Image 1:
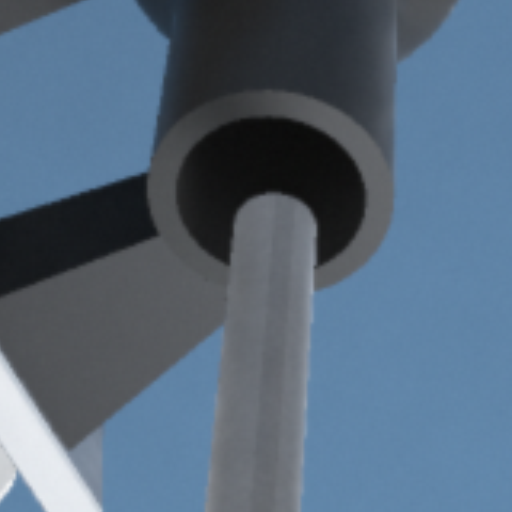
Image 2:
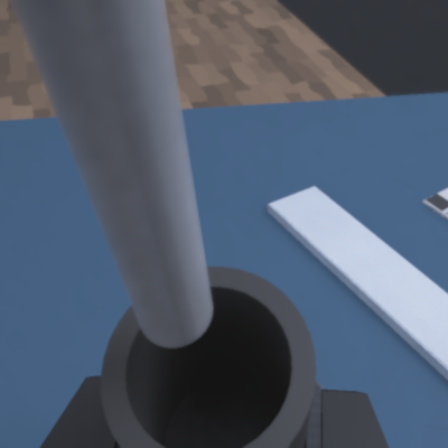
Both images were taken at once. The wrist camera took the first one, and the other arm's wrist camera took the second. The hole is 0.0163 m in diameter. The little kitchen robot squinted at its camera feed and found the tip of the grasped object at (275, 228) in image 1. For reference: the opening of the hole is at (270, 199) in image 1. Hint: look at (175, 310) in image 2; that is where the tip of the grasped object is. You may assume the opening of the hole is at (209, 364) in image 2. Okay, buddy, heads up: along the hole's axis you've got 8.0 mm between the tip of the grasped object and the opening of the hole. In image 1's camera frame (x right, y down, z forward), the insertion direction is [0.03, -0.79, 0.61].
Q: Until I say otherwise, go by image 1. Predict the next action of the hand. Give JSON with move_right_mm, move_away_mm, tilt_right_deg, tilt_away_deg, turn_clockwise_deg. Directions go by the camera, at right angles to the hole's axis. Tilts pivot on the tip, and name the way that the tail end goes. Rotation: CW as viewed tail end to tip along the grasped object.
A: {"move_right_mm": -0.6, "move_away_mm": 3.2, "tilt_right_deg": 0, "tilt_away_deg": 0, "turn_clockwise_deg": 0}
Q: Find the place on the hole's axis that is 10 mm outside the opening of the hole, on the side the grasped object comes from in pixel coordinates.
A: (264, 274)
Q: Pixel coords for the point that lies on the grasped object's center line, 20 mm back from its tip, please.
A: (261, 398)
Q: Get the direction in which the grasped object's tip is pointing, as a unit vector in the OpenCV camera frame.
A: [0.03, -0.79, 0.61]
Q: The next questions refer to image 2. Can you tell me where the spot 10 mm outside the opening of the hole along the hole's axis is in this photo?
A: (200, 323)
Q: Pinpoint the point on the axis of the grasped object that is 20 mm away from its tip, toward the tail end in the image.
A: (141, 184)
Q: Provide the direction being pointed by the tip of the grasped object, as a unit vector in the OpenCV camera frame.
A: [0.00, 0.66, 0.75]
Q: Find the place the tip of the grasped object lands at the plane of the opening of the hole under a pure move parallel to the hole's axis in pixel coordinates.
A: (184, 343)
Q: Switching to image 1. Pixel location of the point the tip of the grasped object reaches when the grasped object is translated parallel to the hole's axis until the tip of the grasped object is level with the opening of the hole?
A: (280, 168)
